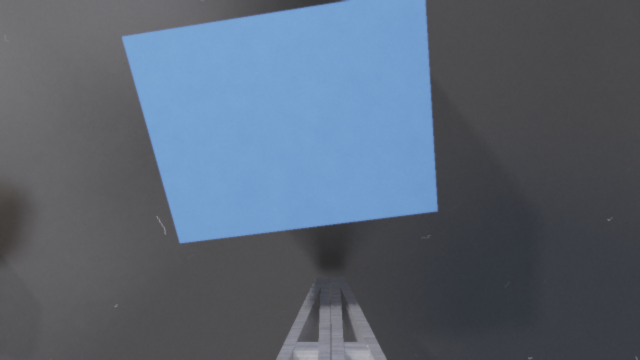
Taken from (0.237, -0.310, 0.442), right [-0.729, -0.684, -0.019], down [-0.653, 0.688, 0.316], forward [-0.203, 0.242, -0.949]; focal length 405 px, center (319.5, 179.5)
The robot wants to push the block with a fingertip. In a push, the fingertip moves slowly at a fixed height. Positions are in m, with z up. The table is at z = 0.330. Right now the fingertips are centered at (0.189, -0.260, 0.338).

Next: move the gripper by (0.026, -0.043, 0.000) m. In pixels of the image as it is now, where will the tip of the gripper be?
(372, 122)

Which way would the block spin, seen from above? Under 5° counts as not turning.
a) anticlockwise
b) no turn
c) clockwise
a
